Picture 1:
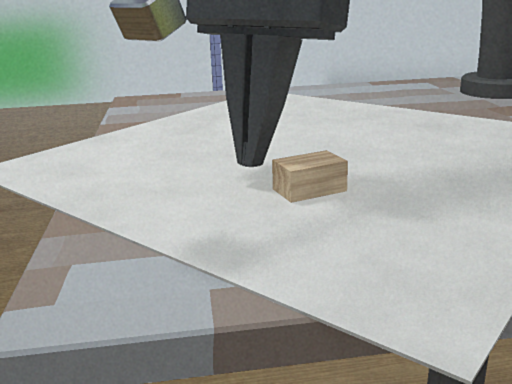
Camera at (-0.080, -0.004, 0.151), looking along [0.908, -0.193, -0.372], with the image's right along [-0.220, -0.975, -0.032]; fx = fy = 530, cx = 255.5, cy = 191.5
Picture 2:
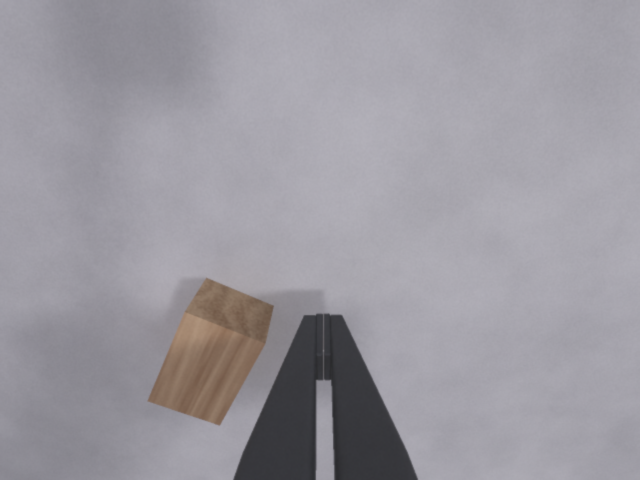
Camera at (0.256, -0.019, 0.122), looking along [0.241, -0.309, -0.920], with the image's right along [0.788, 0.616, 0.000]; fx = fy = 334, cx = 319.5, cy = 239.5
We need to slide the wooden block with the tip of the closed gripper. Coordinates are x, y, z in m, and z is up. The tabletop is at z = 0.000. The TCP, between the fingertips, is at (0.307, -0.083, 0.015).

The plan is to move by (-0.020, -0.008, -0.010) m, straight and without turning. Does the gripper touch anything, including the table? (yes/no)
yes
